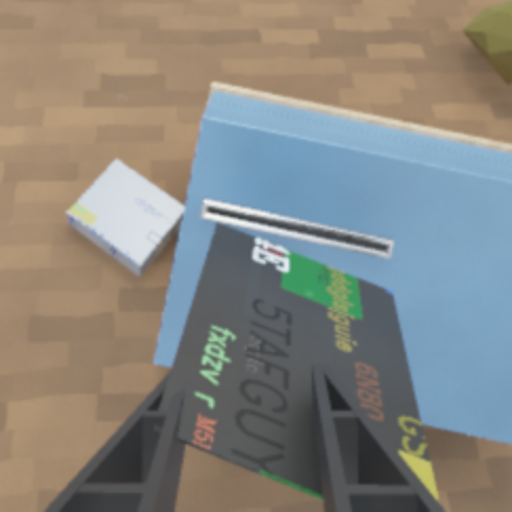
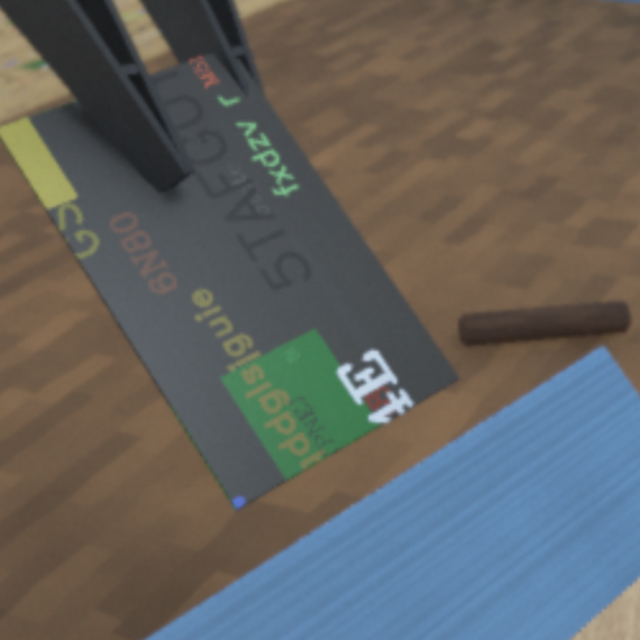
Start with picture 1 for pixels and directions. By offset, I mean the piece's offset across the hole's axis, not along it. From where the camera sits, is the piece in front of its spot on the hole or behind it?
behind

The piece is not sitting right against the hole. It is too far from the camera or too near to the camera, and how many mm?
Too far from the camera, by 4 mm.

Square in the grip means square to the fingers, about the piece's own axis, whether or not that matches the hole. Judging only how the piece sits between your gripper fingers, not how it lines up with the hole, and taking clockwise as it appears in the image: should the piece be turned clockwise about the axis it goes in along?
No

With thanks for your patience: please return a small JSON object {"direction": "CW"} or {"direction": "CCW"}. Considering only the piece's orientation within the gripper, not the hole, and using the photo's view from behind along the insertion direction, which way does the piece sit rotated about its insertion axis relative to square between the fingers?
{"direction": "CW"}

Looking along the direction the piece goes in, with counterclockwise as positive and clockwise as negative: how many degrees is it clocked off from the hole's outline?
-9°

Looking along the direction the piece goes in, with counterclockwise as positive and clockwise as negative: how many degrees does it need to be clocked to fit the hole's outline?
9°

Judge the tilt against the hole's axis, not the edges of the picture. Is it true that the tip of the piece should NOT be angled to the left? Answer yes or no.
no

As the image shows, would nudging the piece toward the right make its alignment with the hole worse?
Yes

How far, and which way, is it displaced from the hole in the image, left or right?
2 mm right

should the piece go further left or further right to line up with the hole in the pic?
further left
